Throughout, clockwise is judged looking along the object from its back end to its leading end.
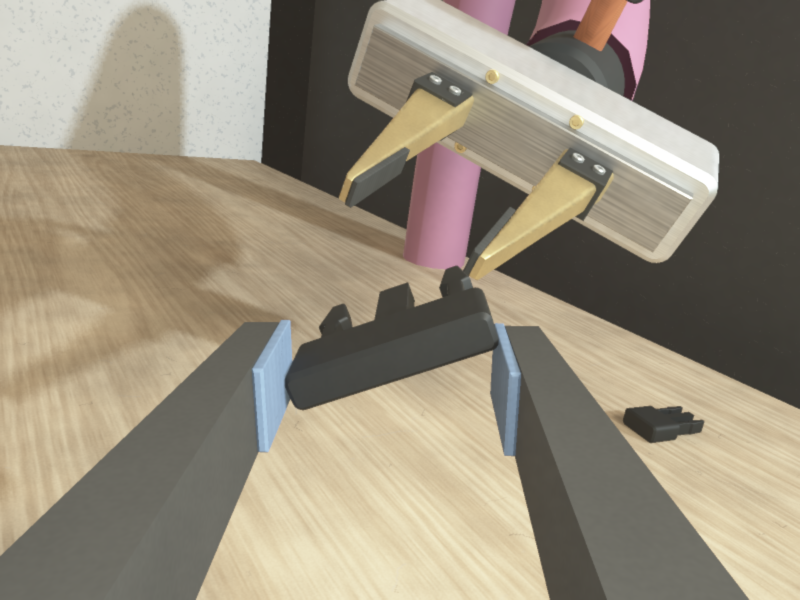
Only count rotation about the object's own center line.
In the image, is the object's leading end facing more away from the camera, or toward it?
away
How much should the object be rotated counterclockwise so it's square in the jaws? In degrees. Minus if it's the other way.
-20
